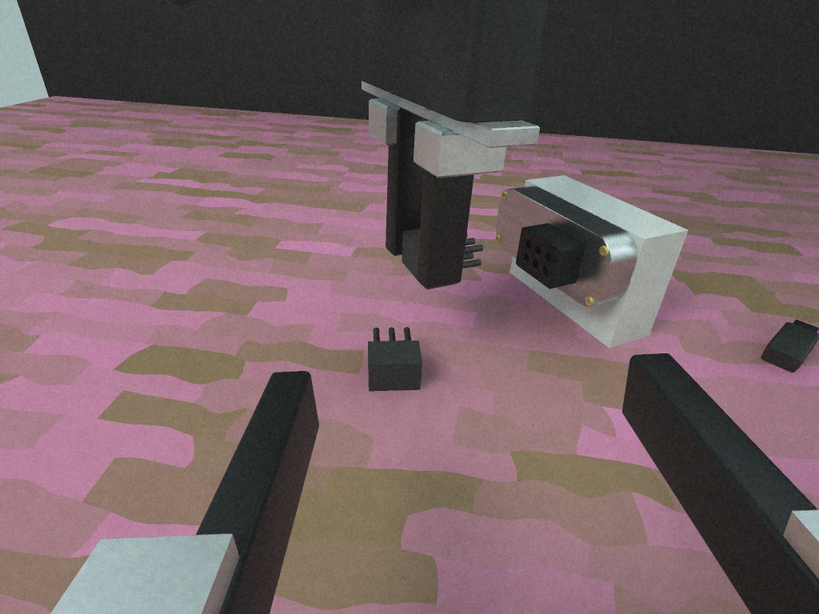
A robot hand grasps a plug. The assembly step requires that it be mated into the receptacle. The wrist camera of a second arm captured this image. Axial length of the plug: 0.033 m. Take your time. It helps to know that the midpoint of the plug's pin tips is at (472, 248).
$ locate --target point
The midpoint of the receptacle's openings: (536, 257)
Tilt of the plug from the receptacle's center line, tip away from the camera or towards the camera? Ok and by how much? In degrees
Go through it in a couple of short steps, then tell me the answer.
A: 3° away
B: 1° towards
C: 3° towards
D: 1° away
If it were straight, the plug would be seen about 59° from end-on
It's seen about 62° from end-on
Its rear end leans 62 - 59 = 3° away from the camera, so its tip points towards the camera
Answer: C
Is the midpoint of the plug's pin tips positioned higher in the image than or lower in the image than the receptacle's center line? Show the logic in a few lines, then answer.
Tip at (472, 248), receptacle at (536, 257)
Gap along the axis ≈ 35.7 mm
Pushed straight in, it lands at (530, 238)
Its miss has a component of 20.3 px up in the image
Scale that way ≈ 1.89 px/mm
Offset = 20.3 / 1.89 = 10.7 mm
Answer: higher
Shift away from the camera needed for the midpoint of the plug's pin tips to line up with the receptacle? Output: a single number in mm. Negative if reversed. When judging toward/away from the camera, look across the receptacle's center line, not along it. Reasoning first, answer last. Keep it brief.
Tip at (472, 248), receptacle at (536, 257)
Gap along the axis ≈ 35.7 mm
Pushed straight in, it lands at (530, 238)
Its miss has a component of 2.7 px away from the camera
Scale that way ≈ 1.2 px/mm
Offset = 2.7 / 1.2 = 2.3 mm
Answer: -2.3
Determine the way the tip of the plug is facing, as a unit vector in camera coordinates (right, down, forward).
[0.92, -0.18, 0.34]
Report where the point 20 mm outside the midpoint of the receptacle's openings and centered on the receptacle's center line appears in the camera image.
(504, 263)
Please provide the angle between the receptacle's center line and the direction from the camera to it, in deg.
52
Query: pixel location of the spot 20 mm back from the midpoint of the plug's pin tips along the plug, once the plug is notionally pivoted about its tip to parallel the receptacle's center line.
(437, 254)
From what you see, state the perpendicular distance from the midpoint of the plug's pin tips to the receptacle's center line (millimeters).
11.0
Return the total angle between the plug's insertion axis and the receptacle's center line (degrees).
3
